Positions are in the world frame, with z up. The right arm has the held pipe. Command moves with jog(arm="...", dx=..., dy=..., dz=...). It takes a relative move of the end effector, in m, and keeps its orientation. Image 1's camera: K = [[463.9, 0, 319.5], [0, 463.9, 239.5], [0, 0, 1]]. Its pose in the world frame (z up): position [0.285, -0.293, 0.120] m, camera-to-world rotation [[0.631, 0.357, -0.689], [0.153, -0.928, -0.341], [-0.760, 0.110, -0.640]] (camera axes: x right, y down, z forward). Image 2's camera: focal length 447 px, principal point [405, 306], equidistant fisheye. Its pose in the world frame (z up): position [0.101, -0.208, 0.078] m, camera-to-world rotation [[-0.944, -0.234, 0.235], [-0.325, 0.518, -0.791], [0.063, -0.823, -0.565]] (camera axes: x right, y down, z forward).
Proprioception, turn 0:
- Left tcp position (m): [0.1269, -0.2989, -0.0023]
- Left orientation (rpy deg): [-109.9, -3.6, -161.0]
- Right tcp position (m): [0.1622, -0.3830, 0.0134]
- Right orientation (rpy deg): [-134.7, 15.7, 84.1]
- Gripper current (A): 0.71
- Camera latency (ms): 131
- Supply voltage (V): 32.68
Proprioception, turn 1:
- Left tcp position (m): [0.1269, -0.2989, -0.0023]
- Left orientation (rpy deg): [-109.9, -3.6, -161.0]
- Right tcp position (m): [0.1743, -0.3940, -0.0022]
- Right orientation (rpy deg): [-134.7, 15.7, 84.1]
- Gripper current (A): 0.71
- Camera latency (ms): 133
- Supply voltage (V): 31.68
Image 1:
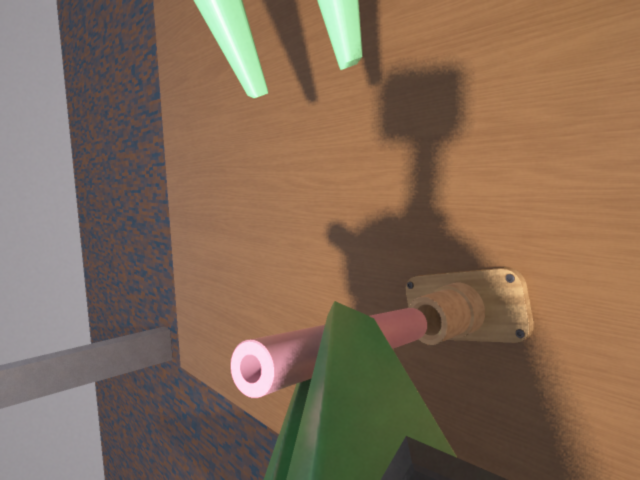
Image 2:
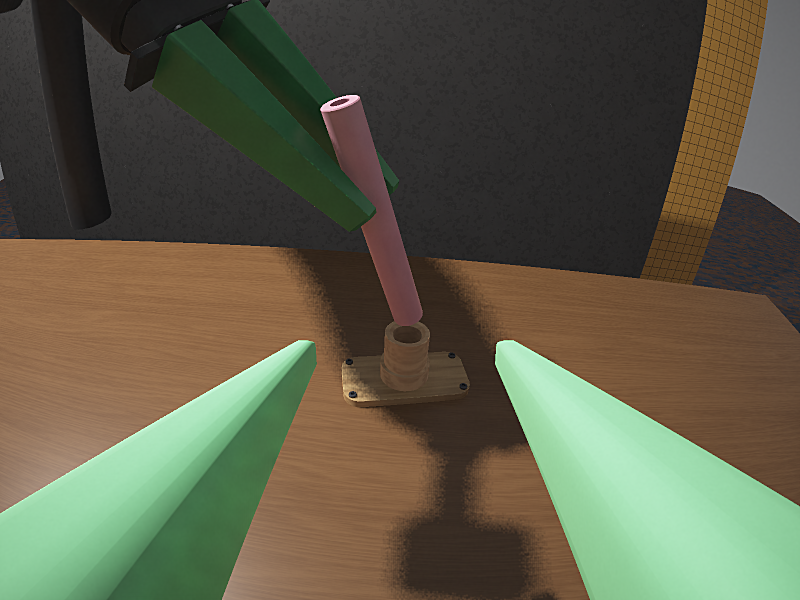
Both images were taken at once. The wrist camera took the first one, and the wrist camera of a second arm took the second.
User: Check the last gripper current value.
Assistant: 0.71 A
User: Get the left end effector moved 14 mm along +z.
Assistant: jog(arm="left", dx=0.0000, dy=0.0000, dz=0.0140)
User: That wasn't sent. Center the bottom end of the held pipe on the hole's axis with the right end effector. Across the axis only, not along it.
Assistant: jog(arm="right", dx=-0.0001, dy=-0.0015, dz=0.0000)
